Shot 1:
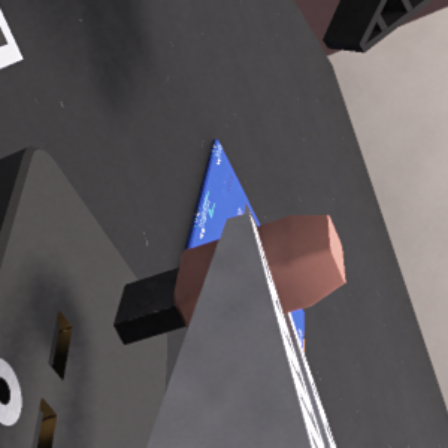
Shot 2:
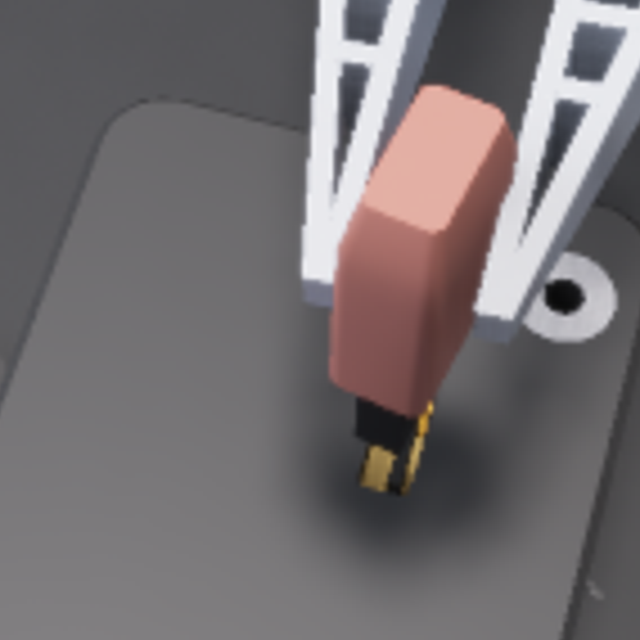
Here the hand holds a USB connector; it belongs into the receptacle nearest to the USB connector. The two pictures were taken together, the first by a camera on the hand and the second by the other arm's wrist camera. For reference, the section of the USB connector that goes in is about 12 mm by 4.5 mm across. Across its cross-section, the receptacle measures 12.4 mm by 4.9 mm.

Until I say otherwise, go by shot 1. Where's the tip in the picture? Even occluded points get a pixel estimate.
(123,314)

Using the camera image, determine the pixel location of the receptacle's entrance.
(60,344)

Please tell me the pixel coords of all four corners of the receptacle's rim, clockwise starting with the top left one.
(58,308), (72,327), (63,381), (48,363)

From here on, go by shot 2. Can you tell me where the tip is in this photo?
(404,394)

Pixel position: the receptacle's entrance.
(397,434)

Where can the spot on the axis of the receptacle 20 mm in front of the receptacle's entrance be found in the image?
(419,335)

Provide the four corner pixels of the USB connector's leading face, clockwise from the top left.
(410,332), (455,351), (398,457), (352,437)

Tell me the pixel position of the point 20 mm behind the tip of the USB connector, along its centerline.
(418,281)

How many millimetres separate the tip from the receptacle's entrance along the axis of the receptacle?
12.2 mm

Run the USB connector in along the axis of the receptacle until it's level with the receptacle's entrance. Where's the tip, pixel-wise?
(392,451)

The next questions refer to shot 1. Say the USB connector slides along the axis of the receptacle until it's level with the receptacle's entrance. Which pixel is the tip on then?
(62,336)

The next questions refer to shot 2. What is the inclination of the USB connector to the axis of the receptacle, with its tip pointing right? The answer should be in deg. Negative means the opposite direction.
2

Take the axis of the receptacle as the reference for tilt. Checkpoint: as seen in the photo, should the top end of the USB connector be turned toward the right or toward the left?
right

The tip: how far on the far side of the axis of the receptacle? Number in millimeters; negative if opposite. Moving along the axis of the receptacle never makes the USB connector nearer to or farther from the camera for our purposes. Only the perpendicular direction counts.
-1.9

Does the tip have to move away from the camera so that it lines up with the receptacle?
yes

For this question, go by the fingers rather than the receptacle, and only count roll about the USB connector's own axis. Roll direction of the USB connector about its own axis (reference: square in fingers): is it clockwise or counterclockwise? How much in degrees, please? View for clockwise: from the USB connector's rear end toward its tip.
11° clockwise

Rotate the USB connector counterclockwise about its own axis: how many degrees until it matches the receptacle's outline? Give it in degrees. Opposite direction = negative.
11

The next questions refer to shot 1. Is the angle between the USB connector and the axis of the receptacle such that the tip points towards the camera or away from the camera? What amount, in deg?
1° towards
